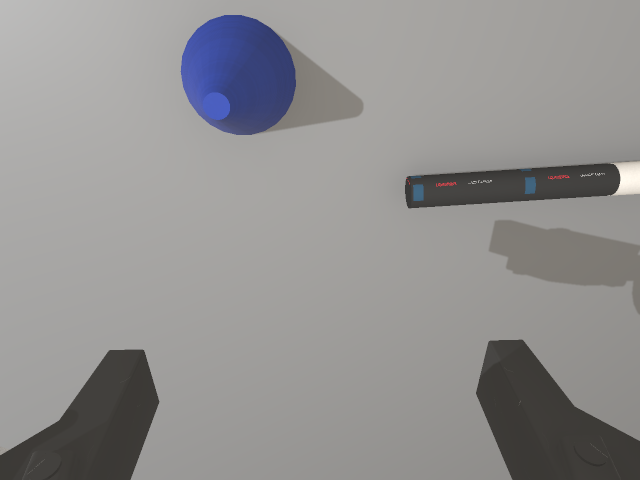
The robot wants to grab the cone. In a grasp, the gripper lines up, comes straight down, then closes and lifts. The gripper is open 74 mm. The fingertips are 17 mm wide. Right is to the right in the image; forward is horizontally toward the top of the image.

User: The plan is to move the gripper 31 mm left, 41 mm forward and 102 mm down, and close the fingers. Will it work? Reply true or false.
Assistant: true
